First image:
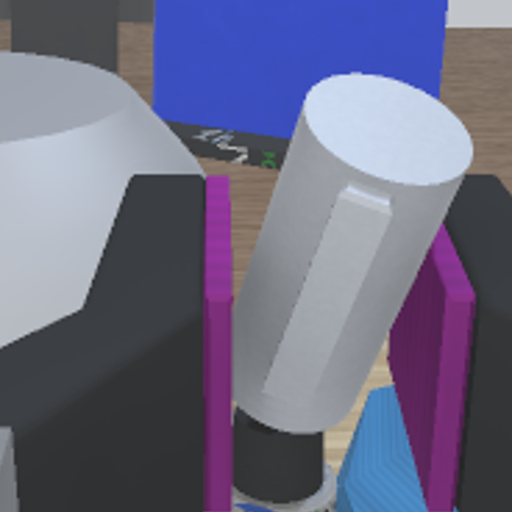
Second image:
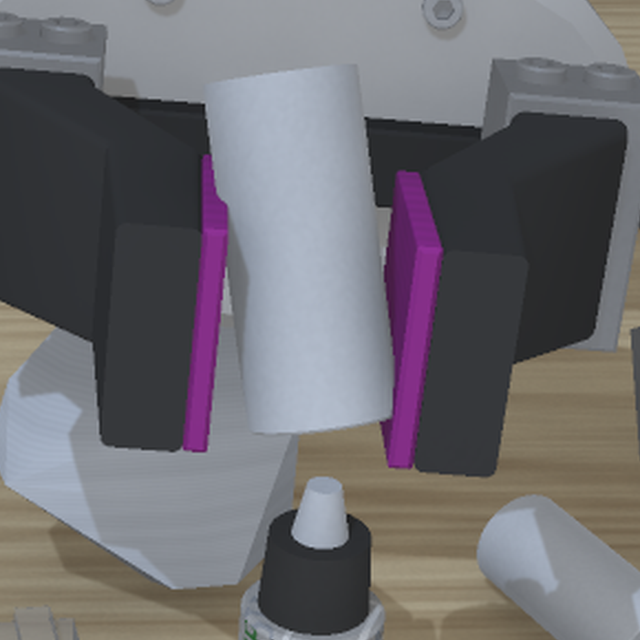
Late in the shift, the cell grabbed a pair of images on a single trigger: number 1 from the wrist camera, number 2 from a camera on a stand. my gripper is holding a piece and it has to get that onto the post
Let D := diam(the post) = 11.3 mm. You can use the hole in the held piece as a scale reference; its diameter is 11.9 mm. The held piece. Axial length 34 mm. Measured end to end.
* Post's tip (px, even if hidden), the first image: [281, 368]
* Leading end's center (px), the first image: [287, 374]
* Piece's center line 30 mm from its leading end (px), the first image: [373, 163]
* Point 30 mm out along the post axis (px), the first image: [296, 114]
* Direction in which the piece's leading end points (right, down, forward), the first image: [-0.22, 0.77, 0.60]
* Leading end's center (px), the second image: [324, 422]
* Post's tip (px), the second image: [324, 485]
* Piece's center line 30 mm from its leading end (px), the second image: [285, 119]
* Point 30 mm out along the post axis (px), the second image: [351, 199]
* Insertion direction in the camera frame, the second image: [-0.05, 0.87, 0.49]
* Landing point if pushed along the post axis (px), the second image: [321, 449]
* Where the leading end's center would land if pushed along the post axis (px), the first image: [285, 400]
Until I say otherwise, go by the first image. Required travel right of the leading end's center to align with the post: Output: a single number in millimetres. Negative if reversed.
-1
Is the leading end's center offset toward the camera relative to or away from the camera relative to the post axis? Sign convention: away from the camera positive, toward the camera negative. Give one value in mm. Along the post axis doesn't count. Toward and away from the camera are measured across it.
-7
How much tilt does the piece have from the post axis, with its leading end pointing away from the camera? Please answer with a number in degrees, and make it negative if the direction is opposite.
21
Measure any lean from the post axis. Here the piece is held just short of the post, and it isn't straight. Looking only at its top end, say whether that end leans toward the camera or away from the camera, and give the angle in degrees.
Toward the camera, 21°
